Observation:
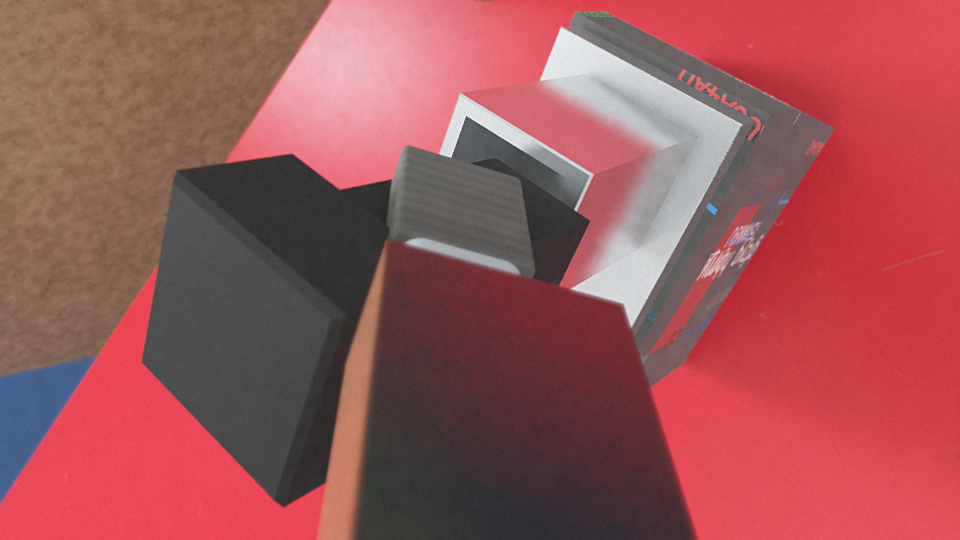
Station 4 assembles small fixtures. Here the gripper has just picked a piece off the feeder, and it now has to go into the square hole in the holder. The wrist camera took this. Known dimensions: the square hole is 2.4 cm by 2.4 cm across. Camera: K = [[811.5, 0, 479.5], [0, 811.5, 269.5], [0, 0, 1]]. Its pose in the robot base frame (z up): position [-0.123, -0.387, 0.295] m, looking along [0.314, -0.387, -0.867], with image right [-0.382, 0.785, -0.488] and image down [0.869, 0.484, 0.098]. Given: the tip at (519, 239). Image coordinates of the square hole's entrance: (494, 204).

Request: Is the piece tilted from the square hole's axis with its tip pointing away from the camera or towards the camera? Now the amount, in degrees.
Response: Towards, 1°
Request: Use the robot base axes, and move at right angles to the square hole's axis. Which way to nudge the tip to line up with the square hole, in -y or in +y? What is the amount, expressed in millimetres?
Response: -y, 8 mm
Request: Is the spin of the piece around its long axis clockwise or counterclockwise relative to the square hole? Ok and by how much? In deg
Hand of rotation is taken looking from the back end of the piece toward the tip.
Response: 0°
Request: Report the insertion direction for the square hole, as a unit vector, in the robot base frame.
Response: [-0.19, 0.01, -0.98]
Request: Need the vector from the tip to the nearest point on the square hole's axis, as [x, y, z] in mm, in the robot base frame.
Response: [-2.4, -8.1, 0.4]
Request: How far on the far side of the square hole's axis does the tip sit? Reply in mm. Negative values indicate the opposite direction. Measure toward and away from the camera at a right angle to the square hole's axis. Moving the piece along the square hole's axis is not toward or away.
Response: -4
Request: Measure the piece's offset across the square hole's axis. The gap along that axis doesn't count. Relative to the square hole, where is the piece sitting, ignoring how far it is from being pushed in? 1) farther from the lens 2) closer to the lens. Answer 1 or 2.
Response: 2
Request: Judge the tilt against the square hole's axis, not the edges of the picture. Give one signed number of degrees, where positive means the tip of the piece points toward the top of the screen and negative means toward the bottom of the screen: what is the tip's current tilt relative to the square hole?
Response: -2
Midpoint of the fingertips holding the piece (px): (427, 260)
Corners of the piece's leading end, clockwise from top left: (495, 157), (590, 220), (542, 319), (456, 255)
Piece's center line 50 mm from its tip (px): (310, 313)
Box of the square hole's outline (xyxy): [427, 115, 571, 291]
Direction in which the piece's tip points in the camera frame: [0.59, -0.22, 0.78]
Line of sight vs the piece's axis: 36°
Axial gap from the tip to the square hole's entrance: 2 mm
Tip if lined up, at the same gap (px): (487, 207)
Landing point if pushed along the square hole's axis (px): (525, 236)
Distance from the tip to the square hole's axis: 8 mm
